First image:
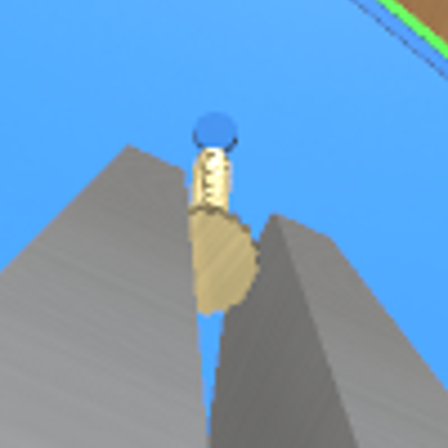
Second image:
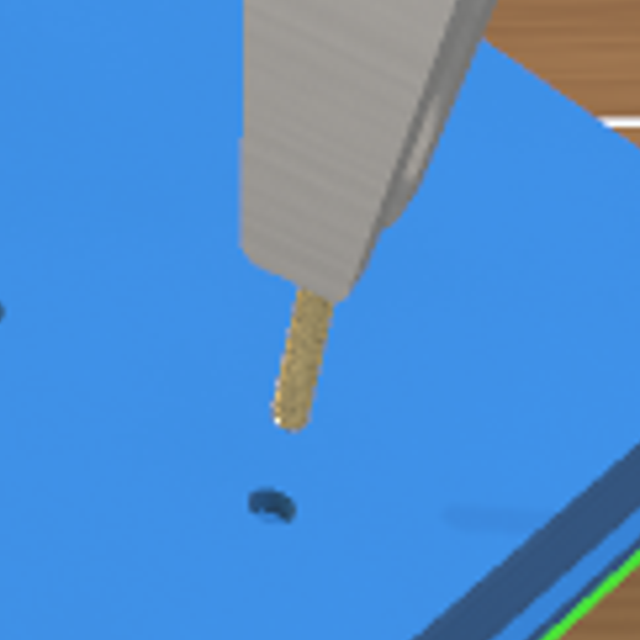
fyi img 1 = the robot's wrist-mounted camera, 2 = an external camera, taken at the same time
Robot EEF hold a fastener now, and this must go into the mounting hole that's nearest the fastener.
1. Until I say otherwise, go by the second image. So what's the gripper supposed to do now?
It's lined up and straight, so slide it straight in.
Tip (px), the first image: (212, 165)
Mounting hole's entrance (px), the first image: (215, 134)
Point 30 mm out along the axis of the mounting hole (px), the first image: (208, 231)
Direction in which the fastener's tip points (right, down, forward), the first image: [-0.02, -0.26, 0.96]
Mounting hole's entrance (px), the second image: (272, 506)
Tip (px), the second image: (289, 419)
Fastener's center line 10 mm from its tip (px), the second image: (308, 330)
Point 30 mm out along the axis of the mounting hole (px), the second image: (330, 241)
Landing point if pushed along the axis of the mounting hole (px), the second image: (270, 505)
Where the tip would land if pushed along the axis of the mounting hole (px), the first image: (214, 135)
